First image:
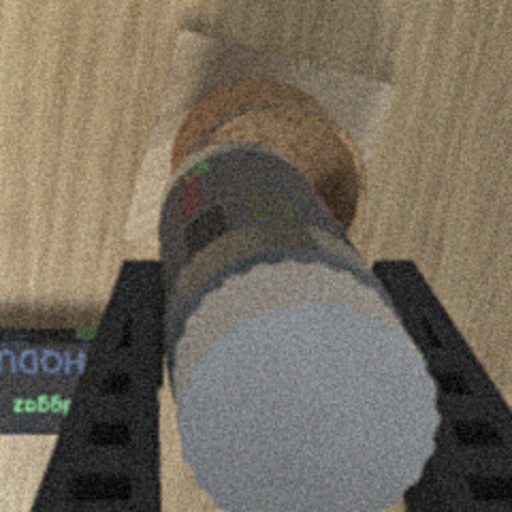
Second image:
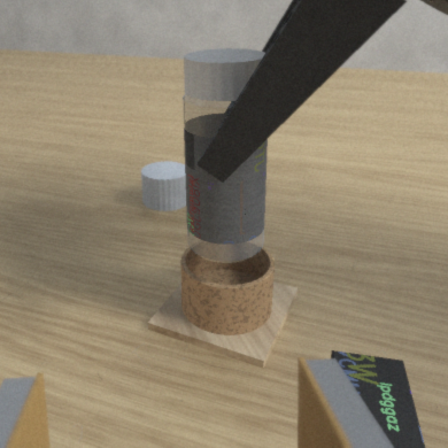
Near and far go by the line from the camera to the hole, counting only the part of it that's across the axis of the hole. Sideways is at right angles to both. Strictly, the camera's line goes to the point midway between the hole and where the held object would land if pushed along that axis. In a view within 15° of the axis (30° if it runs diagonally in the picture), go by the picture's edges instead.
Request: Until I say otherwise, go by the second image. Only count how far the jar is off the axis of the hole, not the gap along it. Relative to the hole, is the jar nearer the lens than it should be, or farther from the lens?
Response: Nearer

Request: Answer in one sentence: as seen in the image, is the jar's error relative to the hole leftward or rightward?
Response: Its error is leftward.

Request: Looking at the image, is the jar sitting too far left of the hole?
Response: Yes

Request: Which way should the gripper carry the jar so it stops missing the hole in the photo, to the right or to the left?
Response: It should carry it to the right.
